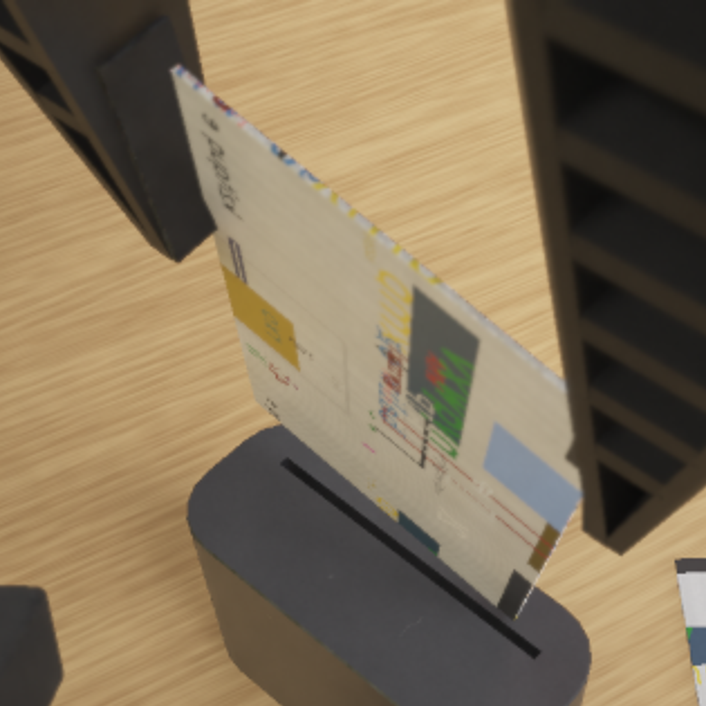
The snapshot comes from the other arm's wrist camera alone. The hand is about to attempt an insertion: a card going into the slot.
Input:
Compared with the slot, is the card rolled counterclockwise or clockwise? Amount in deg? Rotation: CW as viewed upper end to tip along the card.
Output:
1 deg counterclockwise
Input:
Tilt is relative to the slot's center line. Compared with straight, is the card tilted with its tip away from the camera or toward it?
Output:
It's tilted with its tip away from the camera.
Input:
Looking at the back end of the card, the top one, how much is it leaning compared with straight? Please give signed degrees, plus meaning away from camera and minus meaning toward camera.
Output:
-17°
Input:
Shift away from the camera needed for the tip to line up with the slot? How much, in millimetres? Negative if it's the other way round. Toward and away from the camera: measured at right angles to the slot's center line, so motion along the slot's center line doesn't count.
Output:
-4.4
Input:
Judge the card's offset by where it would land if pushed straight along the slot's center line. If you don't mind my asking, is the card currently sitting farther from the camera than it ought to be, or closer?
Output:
farther
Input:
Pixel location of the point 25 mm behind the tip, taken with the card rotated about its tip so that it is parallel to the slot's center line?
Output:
[378, 410]
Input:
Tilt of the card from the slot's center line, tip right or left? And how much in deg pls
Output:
2 deg left
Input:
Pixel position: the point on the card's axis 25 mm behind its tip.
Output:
[385, 456]
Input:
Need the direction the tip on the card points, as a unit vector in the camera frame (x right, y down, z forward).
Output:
[-0.07, 0.25, 0.96]
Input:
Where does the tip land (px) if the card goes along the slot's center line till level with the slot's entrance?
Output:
[385, 531]
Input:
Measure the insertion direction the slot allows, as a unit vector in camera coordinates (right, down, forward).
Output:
[-0.03, 0.52, 0.85]
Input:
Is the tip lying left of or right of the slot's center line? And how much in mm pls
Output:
3.0 mm left
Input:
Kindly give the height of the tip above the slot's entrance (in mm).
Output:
7.1
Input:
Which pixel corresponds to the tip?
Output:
[384, 507]
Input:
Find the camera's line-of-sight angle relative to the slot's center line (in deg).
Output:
31
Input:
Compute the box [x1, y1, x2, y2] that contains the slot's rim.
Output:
[281, 458, 539, 657]
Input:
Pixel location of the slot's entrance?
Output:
[405, 553]
